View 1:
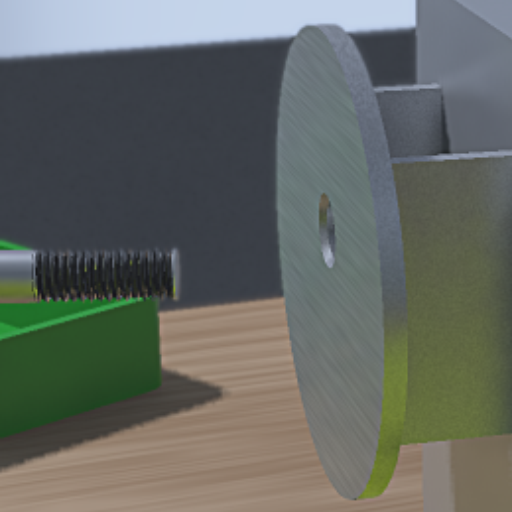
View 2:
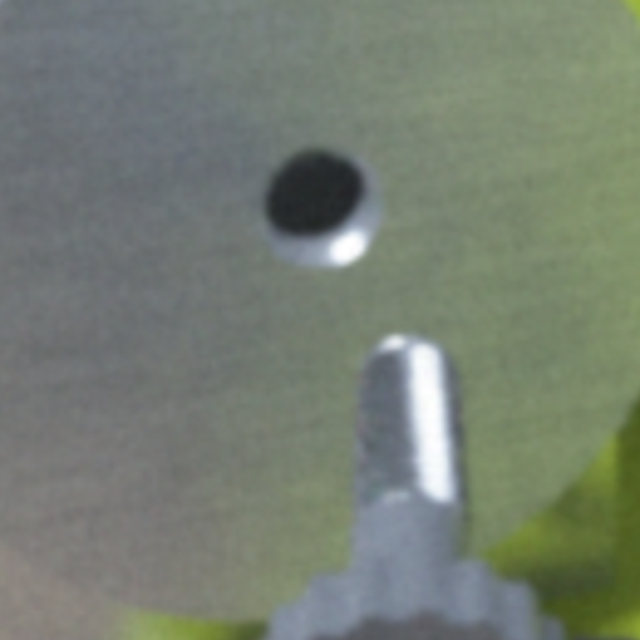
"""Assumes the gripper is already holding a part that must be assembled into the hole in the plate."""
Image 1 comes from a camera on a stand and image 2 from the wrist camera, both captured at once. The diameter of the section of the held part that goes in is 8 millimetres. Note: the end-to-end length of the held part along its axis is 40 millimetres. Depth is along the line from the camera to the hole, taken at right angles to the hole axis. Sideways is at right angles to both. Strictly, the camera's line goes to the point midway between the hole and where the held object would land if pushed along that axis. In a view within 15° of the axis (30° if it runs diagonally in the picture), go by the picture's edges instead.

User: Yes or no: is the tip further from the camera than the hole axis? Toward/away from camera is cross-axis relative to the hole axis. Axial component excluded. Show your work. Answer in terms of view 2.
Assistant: View 2: tip at (408, 380), hole at (320, 207)
View 1: tip at (177, 274), hole at (327, 230)
Let g be the gap along the axis, d the offset away from view 2's camera, and s the offset to the right in view 2
s ≈ 0.1 mm
In view 2 it looks 14.7 mm out along the axis: 0.46 g + 0.89 d = 14.7
In view 1 it looks 22.2 mm out along the axis: 0.98 g - 0.02 d - 0.21 s = 22.2
Solving: g = 22.8 mm, d = 4.7 mm
So: yes
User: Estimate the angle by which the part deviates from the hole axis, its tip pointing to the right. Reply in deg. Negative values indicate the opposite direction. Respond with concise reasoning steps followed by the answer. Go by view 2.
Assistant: Tip at (408, 380)
20 mm back along its center line: (410, 539)
If it were straight, that would be at (484, 528)
The difference has a component of 70.1 px to the left
At about 15.32 px/mm, that's 70.1 / 15.32 = 4.6 mm
Its back end leans asin(4.6 / 20) = 13° that way, so its tip points to the right
So: 13
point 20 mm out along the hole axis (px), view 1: (193, 240)
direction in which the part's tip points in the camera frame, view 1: [0.99, -0.02, 0.12]
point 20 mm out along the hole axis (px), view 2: (374, 314)
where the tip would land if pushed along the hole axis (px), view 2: (343, 251)
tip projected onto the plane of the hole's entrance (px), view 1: (330, 262)
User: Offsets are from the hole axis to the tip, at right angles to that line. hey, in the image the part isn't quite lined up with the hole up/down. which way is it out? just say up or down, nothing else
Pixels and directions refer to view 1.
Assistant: down
